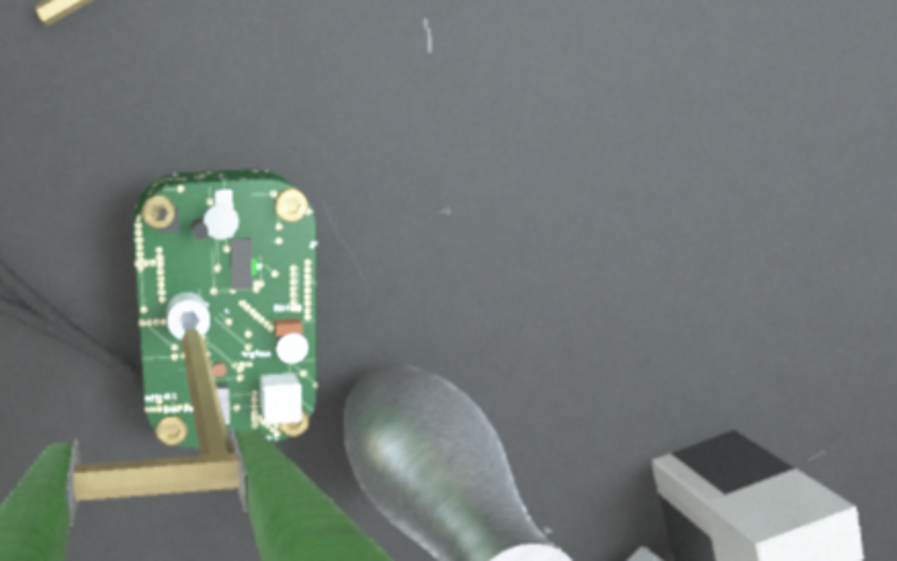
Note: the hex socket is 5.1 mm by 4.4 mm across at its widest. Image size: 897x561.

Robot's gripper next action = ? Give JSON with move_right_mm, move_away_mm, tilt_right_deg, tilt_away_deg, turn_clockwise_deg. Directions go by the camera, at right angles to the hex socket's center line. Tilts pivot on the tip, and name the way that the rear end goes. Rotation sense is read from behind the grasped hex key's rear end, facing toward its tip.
{"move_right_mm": 0.1, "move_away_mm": 0.0, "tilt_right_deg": 0, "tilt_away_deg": 0, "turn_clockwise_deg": 0}

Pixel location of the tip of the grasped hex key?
[192, 337]

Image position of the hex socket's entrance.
[188, 320]

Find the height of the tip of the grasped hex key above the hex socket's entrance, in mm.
11.1

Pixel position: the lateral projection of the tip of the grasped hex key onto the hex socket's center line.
[192, 338]

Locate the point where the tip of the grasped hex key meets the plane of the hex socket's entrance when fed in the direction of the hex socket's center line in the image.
[188, 320]
